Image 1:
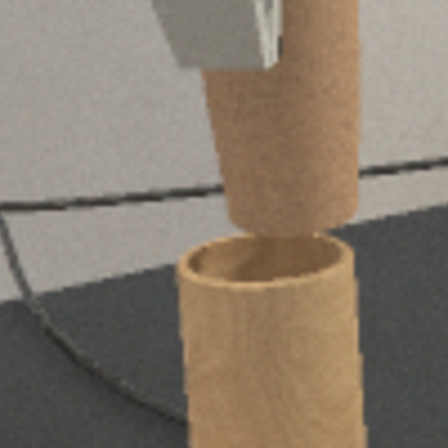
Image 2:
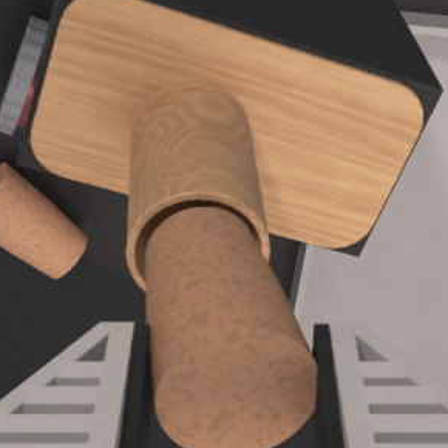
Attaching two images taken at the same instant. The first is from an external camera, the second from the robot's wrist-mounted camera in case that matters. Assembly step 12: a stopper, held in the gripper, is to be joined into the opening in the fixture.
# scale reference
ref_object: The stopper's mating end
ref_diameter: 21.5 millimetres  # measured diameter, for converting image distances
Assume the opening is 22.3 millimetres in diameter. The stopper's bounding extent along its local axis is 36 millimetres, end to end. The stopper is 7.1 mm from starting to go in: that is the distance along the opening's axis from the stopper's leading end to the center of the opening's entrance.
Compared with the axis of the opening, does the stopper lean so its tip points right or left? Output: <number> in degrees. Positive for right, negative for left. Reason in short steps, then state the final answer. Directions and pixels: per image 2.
Tip at (200, 254)
30 mm back along its center line: (231, 368)
If it were straight, that would be at (208, 374)
The difference has a component of 23.7 px right
At about 7.13 px/mm, that's 23.7 / 7.13 = 3.3 mm
Its tail end leans asin(3.3 / 30) = 6° that way, so its tip points left
So: -6

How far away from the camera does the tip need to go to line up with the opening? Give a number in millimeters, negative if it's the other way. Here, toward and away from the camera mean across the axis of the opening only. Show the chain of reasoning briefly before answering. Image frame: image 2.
Image 2: tip at (200, 254), opening at (198, 254)
Image 1: tip at (293, 210), opening at (264, 257)
Let g be the gap along the axis, d the offset away from image 2's camera, and s the offset to the right in image 2
s ≈ 0.3 mm
In image 2 it looks 0.0 mm out along the axis: 0.56 g + 0.83 d = 0.0
In image 1 it looks 6.2 mm out along the axis: 0.95 g + 0.09 d - 0.29 s = 6.2
Solving: g = 7.1 mm, d = -4.8 mm
So: 4.8

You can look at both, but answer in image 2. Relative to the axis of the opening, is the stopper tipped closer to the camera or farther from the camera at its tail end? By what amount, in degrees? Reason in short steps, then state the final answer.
Tip at (200, 254)
30 mm back along its center line: (231, 368)
If it were straight, that would be at (208, 374)
The difference has a component of 2.8 px closer to the camera
At about 5.42 px/mm, that's 2.8 / 5.42 = 0.5 mm
Its tail end leans asin(0.5 / 30) = 1° that way, so its tip points farther from the camera
So: Closer, 1°
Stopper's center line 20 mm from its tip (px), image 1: (281, 76)
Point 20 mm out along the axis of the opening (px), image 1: (255, 120)
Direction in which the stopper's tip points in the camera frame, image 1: [0.07, 0.91, 0.40]
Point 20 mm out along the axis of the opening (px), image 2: (203, 325)
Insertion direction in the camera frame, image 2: [-0.06, -0.58, 0.81]
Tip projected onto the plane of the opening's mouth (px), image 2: (198, 231)
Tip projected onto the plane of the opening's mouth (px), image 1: (296, 258)

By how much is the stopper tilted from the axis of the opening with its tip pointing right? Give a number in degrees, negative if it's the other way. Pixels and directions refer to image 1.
1
